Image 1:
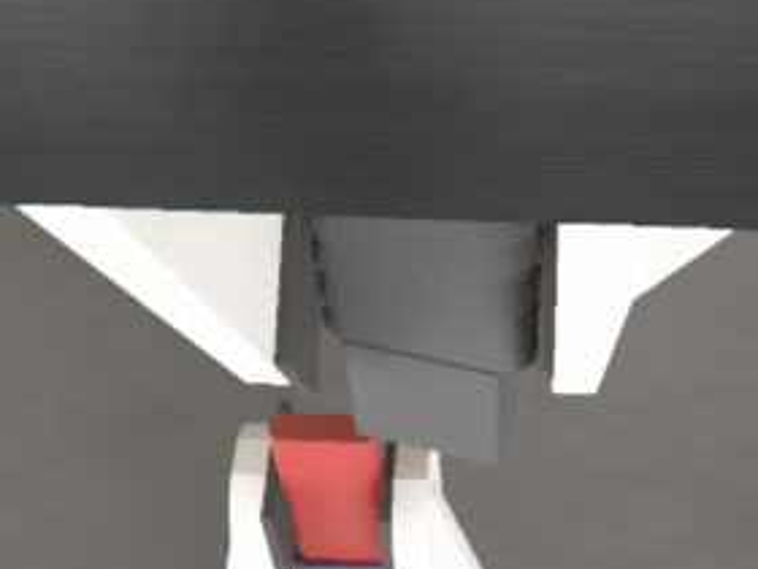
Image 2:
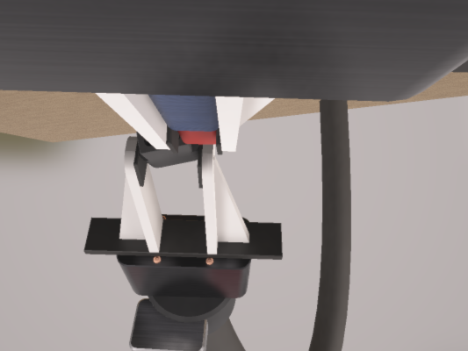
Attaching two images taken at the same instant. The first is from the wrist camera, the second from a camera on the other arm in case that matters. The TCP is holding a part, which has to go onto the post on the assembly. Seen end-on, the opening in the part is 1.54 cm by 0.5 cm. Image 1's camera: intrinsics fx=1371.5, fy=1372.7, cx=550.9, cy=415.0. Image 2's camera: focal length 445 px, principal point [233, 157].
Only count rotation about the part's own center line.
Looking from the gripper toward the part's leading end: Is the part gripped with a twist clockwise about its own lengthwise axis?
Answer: yes
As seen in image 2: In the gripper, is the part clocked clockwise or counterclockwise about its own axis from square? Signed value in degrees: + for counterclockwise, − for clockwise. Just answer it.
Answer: 13
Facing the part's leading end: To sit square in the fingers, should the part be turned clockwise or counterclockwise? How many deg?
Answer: clockwise, 13°
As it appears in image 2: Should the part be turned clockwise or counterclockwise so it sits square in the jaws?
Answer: clockwise
